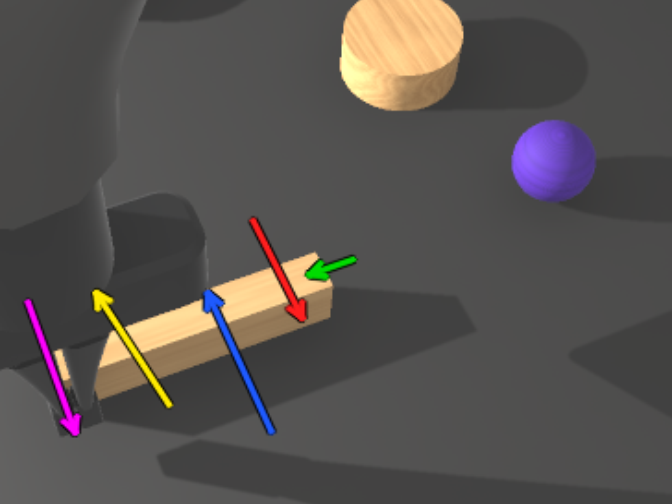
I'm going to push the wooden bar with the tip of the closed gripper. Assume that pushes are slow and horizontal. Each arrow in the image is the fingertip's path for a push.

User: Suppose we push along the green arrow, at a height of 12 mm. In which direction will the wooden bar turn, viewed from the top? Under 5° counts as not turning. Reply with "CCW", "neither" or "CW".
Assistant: neither
